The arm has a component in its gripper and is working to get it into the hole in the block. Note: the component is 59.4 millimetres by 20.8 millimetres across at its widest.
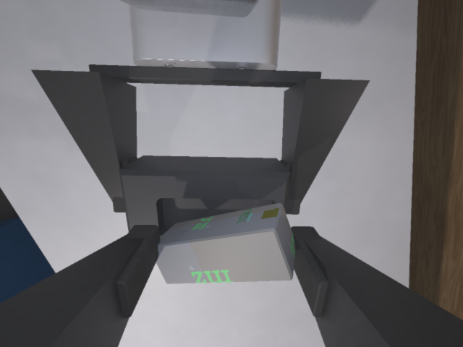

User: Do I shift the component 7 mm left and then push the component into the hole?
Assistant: No. Tilt the component's rear end 21 degrees right, pivoting on its leading end. Roll it 23 degrees clockwise, as seen from its rear end. Then make that move, and guide it straight in.

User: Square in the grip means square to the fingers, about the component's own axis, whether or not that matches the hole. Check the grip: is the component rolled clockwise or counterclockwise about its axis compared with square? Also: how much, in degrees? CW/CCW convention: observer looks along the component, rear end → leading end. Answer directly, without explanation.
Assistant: Counterclockwise, 24 degrees
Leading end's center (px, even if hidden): (229, 232)
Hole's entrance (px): (216, 219)
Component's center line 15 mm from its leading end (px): (216, 252)
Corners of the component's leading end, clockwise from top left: (176, 224), (281, 203), (294, 243), (190, 254)
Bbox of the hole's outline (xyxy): [155, 198, 277, 239]
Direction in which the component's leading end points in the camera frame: [0.34, -0.30, 0.89]
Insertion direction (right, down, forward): [-0.02, -0.31, 0.95]
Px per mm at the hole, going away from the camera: 1.6
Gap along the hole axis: 12 mm
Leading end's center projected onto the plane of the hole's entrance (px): (228, 219)
